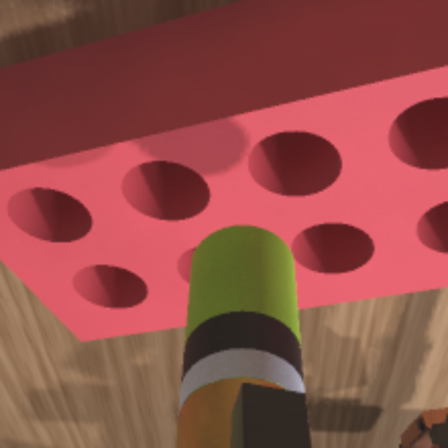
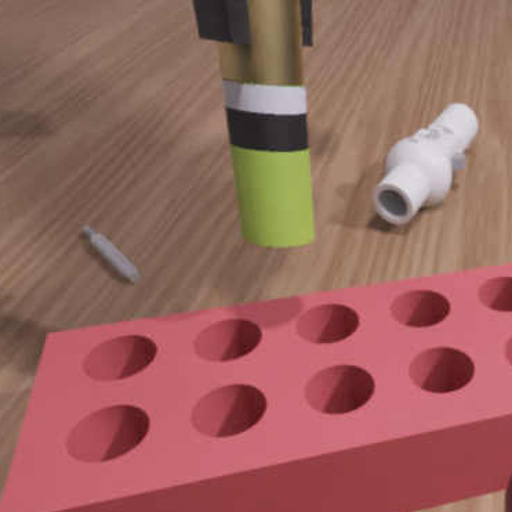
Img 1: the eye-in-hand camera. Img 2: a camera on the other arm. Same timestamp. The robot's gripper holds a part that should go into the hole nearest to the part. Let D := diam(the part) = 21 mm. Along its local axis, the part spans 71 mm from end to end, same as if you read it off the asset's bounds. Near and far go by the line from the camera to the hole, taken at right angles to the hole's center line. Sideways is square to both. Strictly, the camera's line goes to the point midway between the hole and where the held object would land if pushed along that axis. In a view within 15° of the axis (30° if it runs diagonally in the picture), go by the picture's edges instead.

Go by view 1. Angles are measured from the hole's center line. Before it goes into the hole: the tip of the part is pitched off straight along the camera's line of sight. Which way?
Away from the lens
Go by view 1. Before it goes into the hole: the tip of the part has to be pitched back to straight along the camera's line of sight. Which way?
Toward the lens
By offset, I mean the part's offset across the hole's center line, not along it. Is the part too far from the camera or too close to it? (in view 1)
Too close to the camera, by 2 mm.
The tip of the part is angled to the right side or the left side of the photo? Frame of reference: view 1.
It is angled to the left side.
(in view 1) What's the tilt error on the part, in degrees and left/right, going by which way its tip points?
3.3° left
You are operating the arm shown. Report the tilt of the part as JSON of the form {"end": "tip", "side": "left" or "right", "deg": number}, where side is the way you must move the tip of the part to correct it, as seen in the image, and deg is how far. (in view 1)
{"end": "tip", "side": "right", "deg": 3.3}
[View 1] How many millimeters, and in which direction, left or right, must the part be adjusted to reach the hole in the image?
10 mm, right
